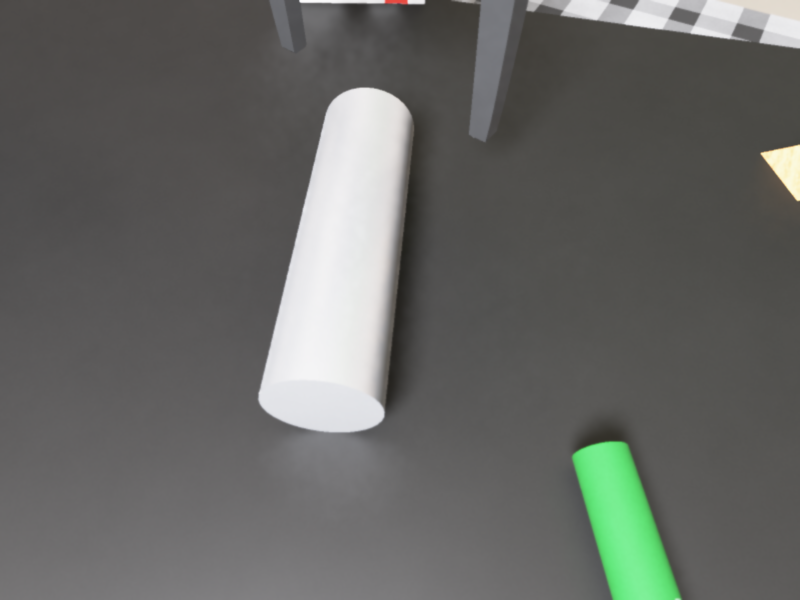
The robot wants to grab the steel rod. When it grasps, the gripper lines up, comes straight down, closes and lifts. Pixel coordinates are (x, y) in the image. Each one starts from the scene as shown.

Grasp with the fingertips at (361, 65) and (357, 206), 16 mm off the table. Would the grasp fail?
Yes.

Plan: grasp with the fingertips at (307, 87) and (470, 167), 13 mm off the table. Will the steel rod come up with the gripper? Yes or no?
No
